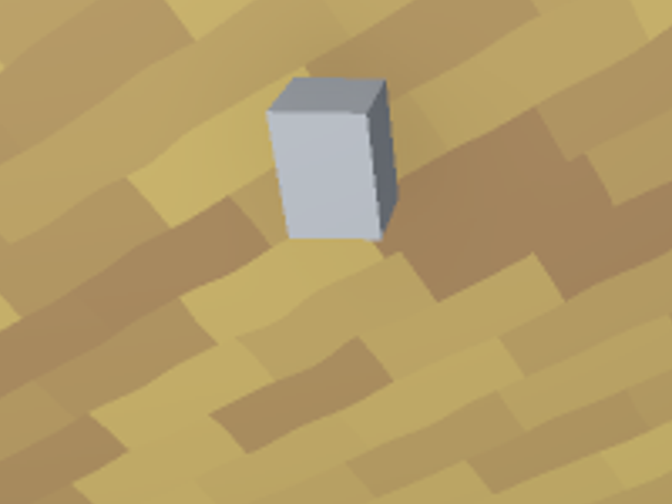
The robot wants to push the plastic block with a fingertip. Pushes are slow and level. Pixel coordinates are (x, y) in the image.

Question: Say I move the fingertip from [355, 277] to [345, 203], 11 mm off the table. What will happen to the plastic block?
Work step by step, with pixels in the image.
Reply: In the image, it goes mostly up.
The center of mass is at [337, 158].
The push's line passes through the center of mass.
Pushing up, through the center of mass, slides it with almost no turn.
Answer: It slides along with almost no turn.
